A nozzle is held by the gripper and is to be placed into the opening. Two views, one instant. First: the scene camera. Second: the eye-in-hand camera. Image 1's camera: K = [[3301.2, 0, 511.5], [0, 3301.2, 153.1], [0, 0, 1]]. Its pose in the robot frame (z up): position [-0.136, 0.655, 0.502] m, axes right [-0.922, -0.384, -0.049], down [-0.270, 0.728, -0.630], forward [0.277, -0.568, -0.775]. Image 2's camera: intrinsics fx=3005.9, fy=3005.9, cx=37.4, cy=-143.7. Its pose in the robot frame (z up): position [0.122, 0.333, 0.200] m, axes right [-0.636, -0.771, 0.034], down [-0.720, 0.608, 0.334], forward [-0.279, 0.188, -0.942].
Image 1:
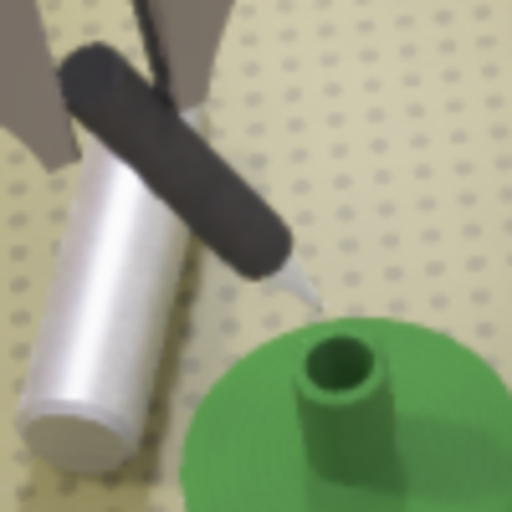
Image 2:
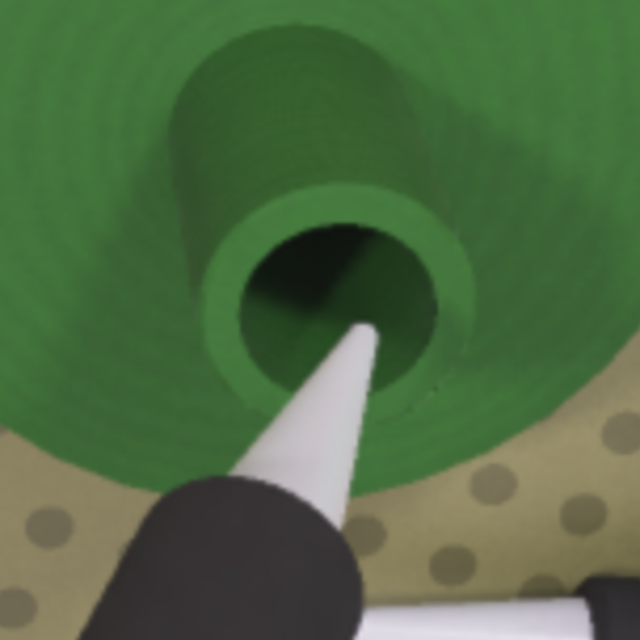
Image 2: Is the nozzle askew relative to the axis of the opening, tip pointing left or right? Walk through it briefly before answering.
Tip at (363, 335)
20 mm back along its center line: (273, 525)
If it were straight, that would be at (417, 528)
The difference has a component of 138.6 px left
At about 19.81 px/mm, that's 138.6 / 19.81 = 7.0 mm
Its back end leans asin(7.0 / 20) = 20° that way, so its tip points right
Final answer: Right
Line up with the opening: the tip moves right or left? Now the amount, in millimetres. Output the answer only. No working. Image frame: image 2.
1.1 mm left
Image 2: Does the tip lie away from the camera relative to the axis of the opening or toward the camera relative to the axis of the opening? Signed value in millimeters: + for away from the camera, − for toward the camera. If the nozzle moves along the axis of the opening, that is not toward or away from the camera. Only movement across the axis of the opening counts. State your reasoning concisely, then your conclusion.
Image 2: tip at (363, 335), opening at (337, 313)
Image 1: tip at (321, 307), opening at (339, 364)
Let g be the gap along the axis, d the offset away from image 2's camera, and s the offset to the right in image 2
s ≈ 1.1 mm
In image 2 it looks 1.6 mm out along the axis: 0.49 g + 0.87 d - 0.01 s = 1.6
In image 1 it looks 10.0 mm out along the axis: 0.59 g - 0.67 d + 0.46 s = 10.0
Solving: g = 11.1 mm, d = -4.4 mm
Final answer: -4.4
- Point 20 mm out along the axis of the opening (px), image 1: (328, 295)
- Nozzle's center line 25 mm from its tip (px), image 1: (261, 248)
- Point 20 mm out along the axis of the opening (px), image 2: (385, 488)
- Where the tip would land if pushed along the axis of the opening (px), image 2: (338, 245)
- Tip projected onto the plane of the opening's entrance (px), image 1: (327, 345)
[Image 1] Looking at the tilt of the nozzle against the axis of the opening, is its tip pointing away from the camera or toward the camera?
Away
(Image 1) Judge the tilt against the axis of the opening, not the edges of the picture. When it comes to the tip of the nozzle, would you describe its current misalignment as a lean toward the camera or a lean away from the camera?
Away
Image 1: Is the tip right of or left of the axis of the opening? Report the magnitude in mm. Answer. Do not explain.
1.6 mm left
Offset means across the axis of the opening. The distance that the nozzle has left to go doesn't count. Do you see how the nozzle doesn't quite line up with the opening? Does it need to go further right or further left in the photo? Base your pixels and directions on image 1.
It needs to go further right.
